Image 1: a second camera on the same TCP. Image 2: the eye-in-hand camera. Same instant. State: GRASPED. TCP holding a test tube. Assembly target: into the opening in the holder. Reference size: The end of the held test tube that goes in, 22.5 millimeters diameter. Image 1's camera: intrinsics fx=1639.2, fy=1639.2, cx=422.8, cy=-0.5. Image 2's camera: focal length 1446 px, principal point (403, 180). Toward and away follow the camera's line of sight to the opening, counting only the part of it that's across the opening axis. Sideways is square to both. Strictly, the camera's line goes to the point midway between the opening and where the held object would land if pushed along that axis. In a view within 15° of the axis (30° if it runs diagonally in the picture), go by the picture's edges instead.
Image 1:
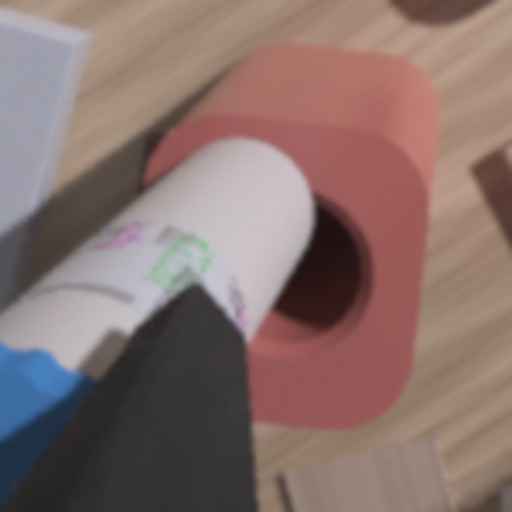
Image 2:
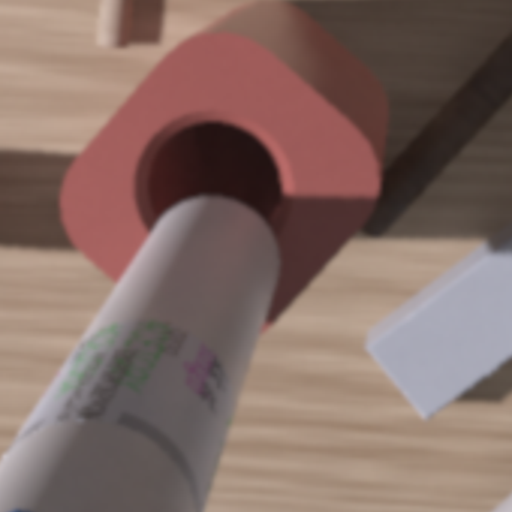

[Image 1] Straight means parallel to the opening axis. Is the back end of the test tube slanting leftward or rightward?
It slants leftward.
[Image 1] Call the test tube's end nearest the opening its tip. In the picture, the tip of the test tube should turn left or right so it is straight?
left
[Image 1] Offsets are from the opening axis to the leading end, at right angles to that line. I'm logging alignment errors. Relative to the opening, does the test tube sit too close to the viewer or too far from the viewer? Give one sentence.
It sits too close to the viewer.
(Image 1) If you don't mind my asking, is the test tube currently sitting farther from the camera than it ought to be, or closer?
closer
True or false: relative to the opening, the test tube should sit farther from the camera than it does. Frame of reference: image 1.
True
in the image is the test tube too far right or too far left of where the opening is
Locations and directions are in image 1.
too far left
